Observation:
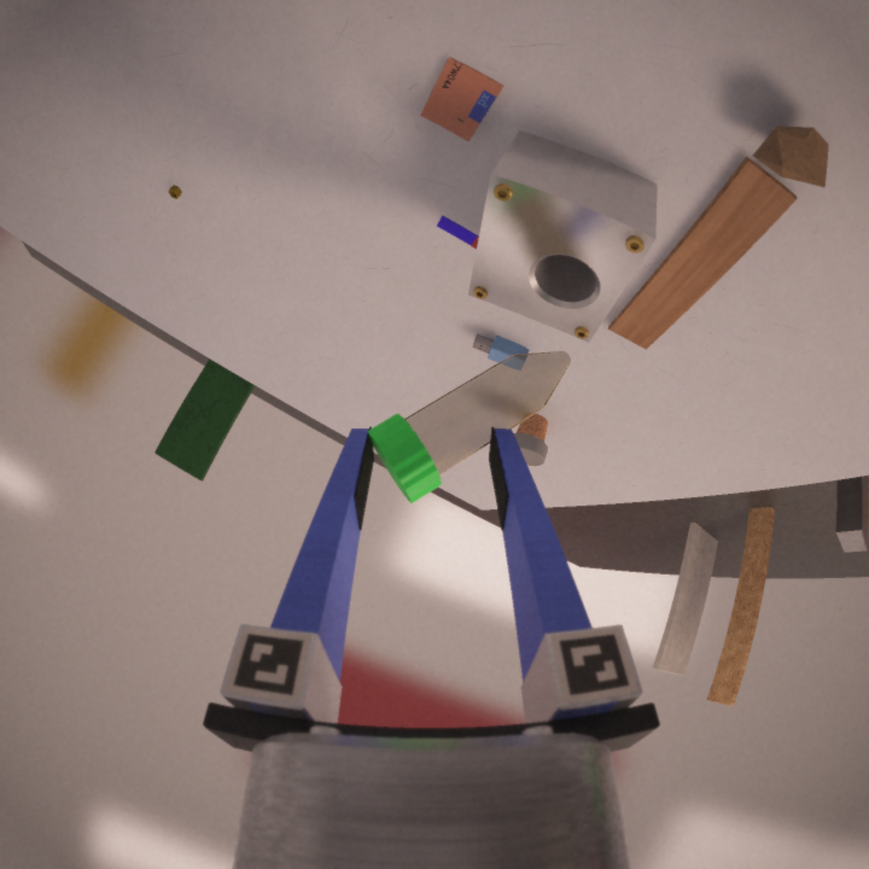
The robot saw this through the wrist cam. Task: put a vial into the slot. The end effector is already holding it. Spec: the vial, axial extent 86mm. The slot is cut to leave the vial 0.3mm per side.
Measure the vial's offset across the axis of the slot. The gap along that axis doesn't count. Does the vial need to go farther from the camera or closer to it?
Closer to the camera, by 26.0 mm.
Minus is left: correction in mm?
-9.0 mm
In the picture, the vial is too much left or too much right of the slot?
Too much right
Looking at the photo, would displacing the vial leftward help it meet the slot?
Yes
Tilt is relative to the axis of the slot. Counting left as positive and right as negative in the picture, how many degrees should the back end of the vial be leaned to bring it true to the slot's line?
-34°
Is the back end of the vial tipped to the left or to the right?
left
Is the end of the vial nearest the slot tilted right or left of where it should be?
right
